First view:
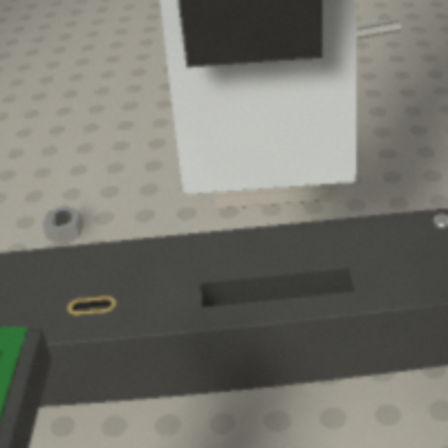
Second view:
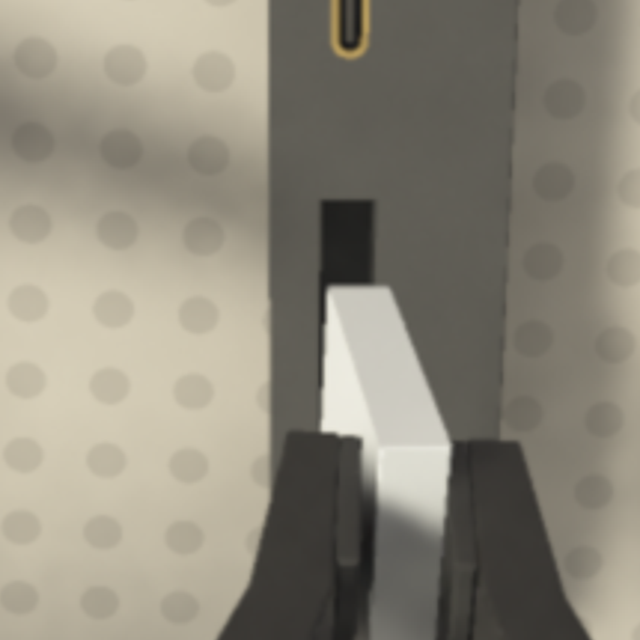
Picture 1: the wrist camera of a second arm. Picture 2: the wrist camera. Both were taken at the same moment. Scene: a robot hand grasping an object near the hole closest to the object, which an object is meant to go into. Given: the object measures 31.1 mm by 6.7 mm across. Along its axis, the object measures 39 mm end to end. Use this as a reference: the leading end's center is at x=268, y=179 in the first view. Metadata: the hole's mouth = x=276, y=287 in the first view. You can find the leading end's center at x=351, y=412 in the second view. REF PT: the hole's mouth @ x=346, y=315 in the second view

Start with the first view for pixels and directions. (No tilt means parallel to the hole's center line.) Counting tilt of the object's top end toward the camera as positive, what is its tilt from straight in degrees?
-6°

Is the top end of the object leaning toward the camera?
No

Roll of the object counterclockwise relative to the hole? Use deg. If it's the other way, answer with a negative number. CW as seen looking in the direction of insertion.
-2

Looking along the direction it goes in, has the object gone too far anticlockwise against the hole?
No
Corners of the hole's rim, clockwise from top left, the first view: x=200, y=283, x=348, y=268, x=354, y=291, x=201, y=307
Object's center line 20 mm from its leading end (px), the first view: x=262, y=78
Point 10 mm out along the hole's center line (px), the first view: x=274, y=252
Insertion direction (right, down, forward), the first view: [0.03, 0.76, 0.65]
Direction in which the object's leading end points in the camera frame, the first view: [0.03, 0.82, 0.57]
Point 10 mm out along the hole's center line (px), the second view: x=348, y=348
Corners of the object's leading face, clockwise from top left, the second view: x=328, y=286, x=388, y=285, x=373, y=531, x=316, y=533
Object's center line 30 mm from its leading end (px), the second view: x=392, y=546
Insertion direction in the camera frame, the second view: [-0.04, -0.37, 0.93]
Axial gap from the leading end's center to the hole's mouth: 2.81 cm
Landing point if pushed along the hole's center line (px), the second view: x=346, y=314
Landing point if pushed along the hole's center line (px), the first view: x=276, y=287
